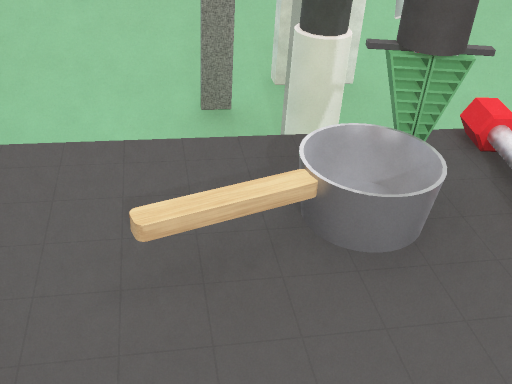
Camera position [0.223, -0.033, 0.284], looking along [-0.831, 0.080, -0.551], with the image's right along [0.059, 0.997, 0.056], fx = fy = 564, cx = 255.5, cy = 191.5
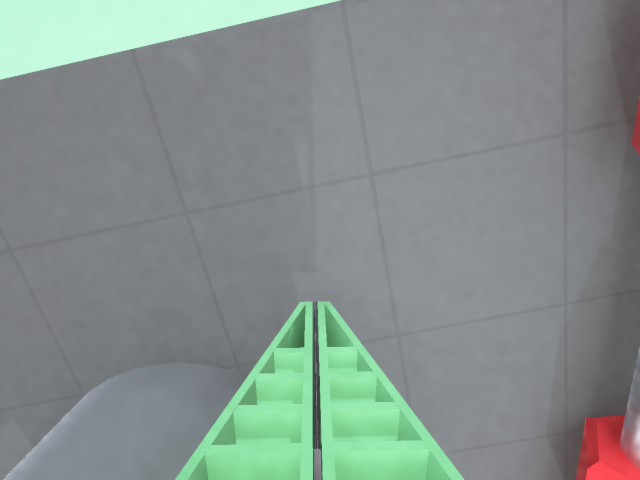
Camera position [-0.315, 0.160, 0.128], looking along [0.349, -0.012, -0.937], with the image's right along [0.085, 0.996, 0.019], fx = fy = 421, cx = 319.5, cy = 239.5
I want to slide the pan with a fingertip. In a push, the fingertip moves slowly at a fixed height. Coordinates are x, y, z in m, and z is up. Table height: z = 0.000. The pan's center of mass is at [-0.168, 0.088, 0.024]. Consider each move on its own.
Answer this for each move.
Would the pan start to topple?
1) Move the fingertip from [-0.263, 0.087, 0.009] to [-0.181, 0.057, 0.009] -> No.
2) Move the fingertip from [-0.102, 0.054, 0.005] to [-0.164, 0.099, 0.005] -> No.
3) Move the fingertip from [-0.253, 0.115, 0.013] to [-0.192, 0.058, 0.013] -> No.
